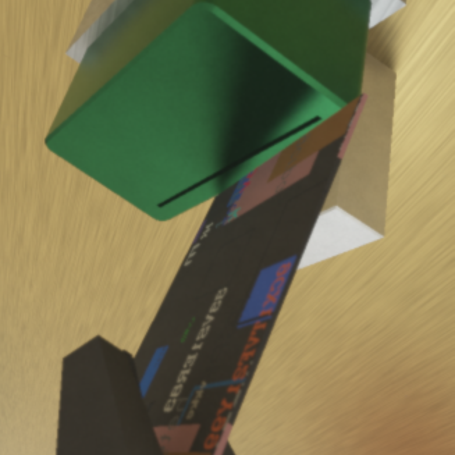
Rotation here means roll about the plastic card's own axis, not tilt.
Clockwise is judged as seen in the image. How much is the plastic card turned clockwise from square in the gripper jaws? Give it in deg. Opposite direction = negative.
-27
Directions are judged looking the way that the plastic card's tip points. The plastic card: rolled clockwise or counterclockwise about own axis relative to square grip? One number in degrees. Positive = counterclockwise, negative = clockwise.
+27
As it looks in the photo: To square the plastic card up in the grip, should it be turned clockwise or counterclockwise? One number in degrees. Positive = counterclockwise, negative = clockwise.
-27
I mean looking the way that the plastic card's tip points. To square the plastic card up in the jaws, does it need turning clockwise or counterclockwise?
clockwise
